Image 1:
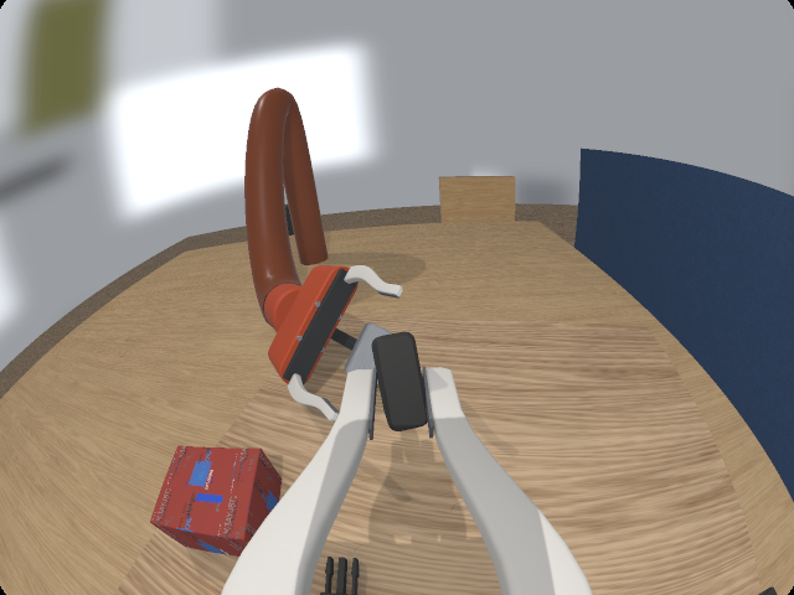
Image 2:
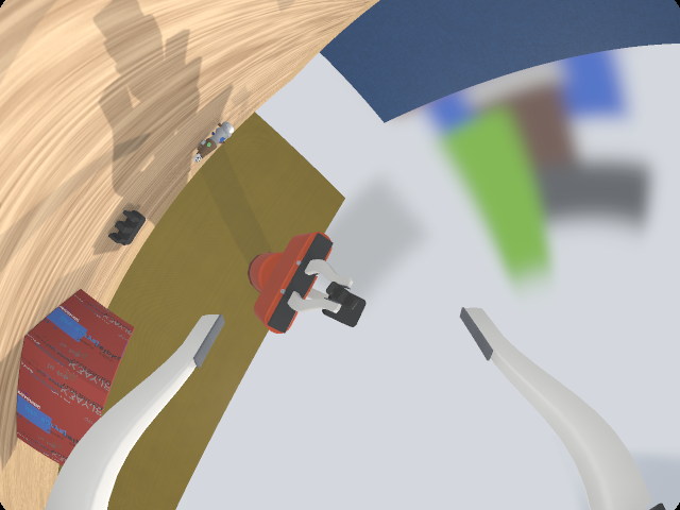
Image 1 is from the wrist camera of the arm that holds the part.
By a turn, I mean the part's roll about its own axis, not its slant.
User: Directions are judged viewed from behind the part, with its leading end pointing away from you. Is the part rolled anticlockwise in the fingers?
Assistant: yes

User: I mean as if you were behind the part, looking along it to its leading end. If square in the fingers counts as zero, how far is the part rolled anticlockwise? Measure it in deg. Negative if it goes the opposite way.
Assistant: 9

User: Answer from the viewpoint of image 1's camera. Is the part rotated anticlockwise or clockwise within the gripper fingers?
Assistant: anticlockwise

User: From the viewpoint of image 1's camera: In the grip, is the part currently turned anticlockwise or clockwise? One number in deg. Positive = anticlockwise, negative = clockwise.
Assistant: 9
